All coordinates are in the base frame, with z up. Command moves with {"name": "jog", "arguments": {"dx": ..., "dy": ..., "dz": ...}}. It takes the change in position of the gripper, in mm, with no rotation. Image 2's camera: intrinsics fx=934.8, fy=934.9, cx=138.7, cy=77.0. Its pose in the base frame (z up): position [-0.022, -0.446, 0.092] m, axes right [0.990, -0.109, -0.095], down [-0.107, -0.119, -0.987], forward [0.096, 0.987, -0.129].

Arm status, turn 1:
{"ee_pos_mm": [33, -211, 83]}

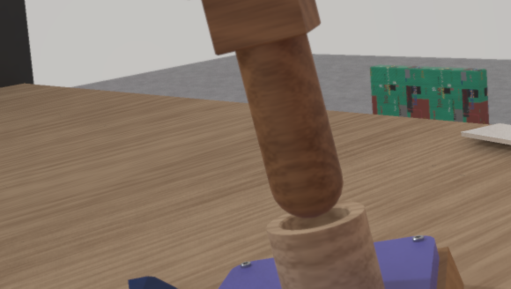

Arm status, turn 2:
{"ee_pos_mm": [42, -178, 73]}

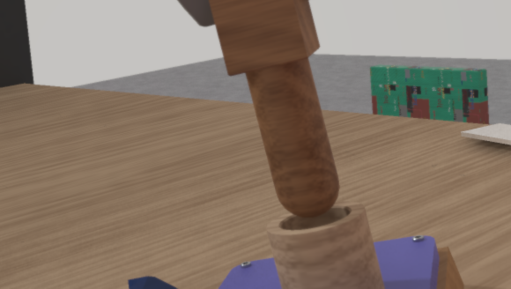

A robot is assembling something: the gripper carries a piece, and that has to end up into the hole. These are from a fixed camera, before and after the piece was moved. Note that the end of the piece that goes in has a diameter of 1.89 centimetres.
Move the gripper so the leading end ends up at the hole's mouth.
{"name": "jog", "arguments": {"dx": 0, "dy": 0, "dz": -1}}

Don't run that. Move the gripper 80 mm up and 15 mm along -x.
{"name": "jog", "arguments": {"dx": -15, "dy": 0, "dz": 80}}
